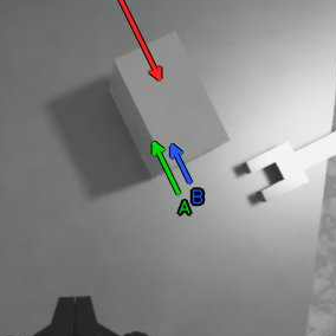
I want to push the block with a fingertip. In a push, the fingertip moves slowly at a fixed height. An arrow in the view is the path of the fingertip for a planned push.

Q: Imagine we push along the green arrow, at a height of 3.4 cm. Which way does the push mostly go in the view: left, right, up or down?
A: up

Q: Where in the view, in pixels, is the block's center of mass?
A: (163, 112)

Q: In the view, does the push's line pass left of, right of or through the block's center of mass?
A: Left of it

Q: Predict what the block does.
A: It slides, and turns clockwise by about 20° (seen from above).
